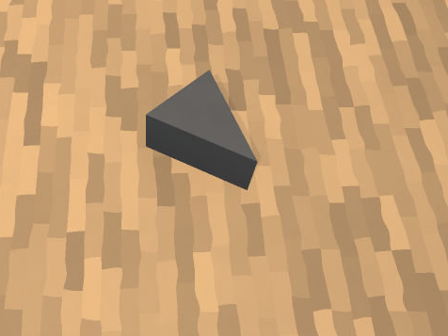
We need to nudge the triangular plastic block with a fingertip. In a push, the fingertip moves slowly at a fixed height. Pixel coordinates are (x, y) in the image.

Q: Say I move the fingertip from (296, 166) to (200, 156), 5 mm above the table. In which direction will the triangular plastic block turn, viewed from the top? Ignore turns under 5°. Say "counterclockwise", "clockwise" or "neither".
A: clockwise

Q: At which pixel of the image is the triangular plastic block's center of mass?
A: (200, 130)
